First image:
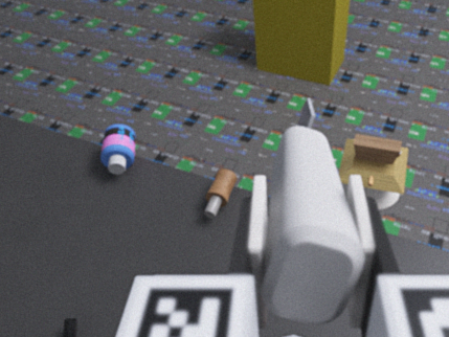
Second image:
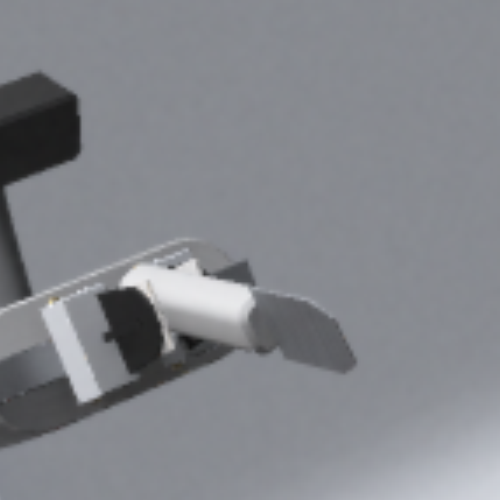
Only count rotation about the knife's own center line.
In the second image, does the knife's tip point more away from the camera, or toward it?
toward
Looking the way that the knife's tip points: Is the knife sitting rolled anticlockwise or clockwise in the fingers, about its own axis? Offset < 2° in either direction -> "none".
clockwise
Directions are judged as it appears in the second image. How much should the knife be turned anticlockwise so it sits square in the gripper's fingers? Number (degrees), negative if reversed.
-18
